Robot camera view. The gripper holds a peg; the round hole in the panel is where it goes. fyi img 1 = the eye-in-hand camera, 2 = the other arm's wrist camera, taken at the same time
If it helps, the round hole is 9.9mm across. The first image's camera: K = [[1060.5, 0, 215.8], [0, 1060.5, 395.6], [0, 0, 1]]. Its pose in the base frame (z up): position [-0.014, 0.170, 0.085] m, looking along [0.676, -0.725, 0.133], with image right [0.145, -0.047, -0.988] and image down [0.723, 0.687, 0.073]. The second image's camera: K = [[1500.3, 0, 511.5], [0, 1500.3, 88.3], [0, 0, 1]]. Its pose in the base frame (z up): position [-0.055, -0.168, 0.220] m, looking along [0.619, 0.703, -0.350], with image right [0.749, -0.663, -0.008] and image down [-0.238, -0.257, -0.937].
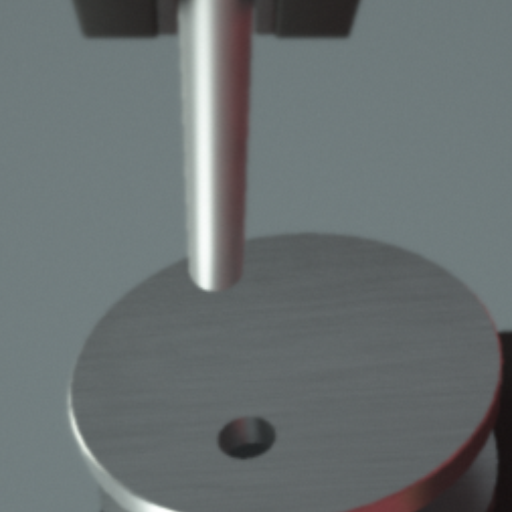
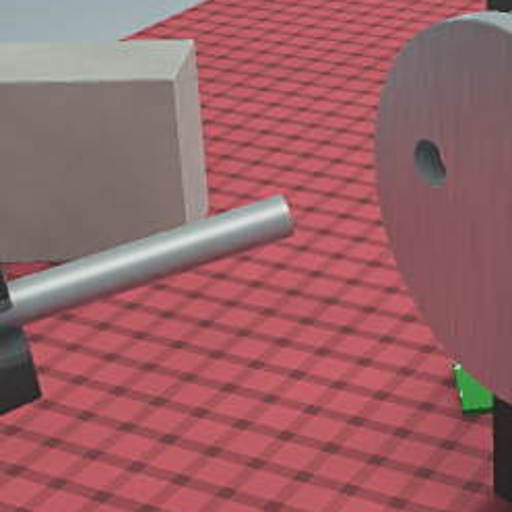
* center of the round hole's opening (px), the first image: (246, 437)
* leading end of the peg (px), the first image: (216, 268)
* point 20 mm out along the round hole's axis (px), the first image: (230, 347)
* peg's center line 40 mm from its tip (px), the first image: (216, 62)
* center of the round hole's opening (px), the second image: (429, 163)
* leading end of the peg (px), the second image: (286, 215)
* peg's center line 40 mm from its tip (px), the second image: (66, 287)
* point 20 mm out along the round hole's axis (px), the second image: (346, 192)
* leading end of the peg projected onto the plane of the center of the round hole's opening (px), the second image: (434, 164)
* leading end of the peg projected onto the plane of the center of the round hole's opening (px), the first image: (245, 431)
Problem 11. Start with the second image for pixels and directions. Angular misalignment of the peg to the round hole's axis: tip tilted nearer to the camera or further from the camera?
nearer
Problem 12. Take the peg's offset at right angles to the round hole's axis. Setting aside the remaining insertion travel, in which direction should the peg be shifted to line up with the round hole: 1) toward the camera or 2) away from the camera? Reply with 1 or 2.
2
